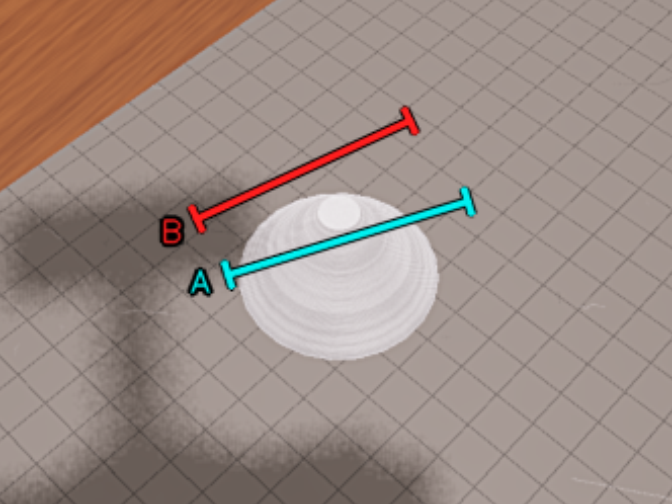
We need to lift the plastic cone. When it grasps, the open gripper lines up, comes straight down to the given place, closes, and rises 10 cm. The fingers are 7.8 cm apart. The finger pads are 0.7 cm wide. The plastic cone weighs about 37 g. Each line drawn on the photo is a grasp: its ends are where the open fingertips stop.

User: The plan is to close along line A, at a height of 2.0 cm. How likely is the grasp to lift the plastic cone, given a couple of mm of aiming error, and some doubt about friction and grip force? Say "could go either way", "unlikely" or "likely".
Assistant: unlikely
